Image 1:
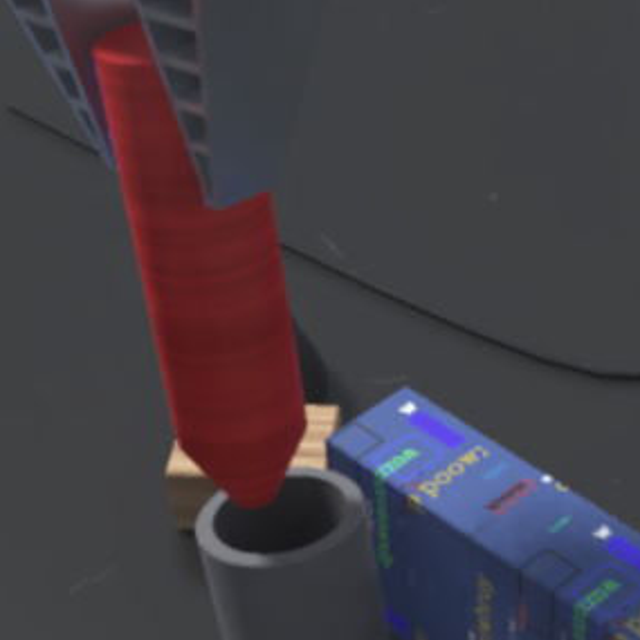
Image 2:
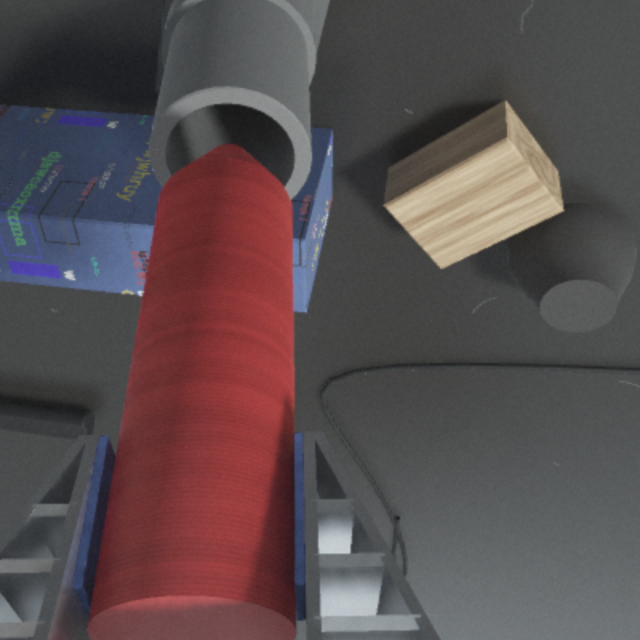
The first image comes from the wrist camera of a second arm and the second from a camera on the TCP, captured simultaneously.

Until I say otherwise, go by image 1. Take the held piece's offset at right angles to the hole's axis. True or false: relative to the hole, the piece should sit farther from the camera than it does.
True
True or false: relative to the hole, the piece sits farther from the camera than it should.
False
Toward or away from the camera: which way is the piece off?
Toward the camera
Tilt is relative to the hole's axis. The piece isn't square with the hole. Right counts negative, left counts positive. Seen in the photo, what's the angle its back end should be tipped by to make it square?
2°
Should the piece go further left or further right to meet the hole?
right
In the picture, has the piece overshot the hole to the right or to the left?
It has overshot to the left.
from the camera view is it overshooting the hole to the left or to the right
to the left
